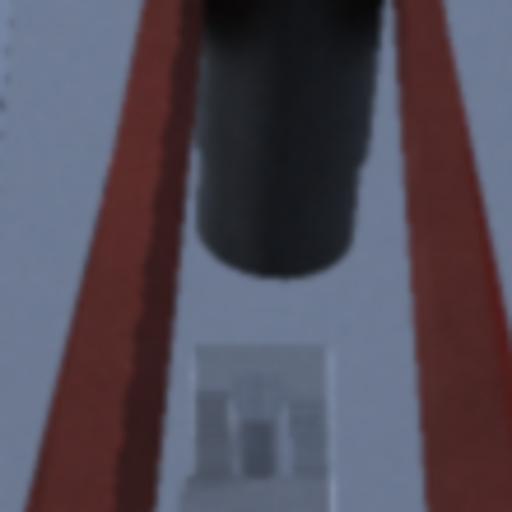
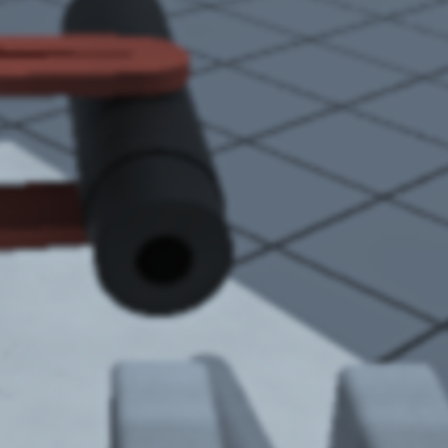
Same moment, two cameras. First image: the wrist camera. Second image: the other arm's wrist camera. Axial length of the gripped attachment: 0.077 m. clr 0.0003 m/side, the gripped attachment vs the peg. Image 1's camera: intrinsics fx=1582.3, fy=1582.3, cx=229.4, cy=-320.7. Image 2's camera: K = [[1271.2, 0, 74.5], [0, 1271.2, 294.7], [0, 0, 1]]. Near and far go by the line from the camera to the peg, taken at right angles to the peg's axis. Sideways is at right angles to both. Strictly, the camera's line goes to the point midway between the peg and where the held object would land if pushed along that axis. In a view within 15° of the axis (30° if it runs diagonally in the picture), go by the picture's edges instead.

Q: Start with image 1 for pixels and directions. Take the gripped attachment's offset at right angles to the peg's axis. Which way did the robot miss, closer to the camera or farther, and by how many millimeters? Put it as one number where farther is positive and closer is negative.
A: +1.1 mm

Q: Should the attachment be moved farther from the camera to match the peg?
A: No

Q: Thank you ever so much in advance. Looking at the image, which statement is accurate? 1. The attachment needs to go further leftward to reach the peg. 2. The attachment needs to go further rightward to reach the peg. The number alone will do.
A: 1

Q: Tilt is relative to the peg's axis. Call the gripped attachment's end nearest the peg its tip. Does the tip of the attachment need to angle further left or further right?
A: Further right

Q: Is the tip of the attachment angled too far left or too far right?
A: Too far left

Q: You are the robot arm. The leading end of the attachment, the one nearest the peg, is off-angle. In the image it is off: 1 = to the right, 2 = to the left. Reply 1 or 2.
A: 2

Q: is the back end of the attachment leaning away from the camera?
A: yes

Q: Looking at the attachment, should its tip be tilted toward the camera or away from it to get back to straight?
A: away

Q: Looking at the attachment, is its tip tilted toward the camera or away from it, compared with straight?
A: toward
